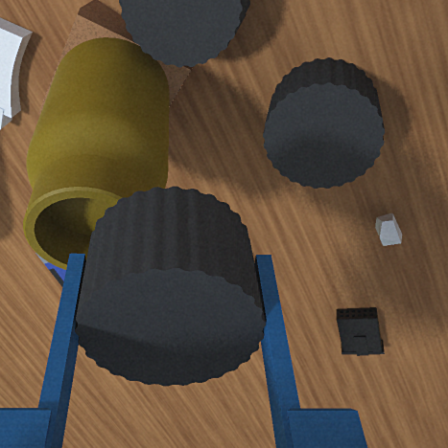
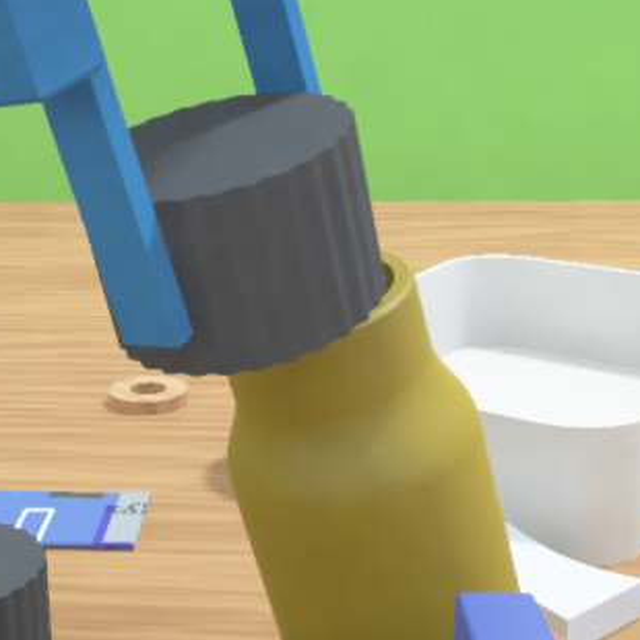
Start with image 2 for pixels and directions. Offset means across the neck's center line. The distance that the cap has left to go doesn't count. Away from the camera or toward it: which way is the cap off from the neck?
toward
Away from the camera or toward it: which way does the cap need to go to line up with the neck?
away
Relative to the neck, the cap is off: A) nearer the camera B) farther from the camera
A
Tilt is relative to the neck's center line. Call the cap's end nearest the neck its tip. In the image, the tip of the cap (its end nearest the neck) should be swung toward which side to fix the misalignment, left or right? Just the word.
right
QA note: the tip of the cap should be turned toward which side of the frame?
Right
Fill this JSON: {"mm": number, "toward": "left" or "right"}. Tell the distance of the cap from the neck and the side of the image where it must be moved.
{"mm": 11, "toward": "right"}
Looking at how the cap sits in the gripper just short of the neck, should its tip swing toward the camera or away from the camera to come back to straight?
Its tip should swing 3° toward the camera.
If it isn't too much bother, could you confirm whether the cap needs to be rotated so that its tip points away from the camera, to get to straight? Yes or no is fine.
No
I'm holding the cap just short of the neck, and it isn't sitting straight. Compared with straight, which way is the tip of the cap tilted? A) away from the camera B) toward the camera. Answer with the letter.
A
